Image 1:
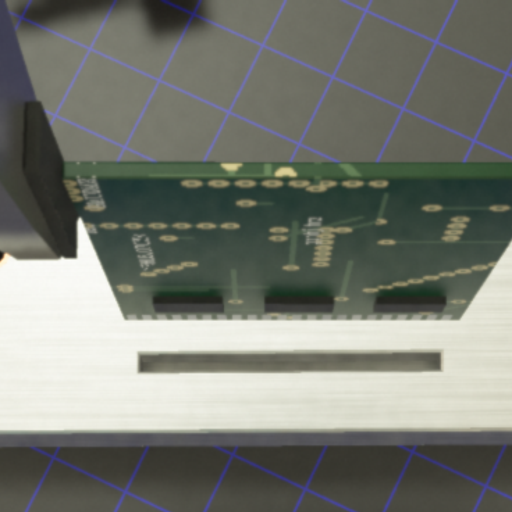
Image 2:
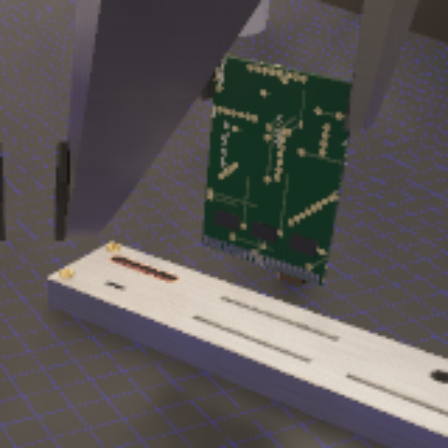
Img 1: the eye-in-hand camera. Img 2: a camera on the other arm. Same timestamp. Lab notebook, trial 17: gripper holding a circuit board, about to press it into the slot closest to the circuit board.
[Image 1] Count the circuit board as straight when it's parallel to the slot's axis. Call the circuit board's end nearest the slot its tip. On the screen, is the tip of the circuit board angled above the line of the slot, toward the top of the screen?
Yes
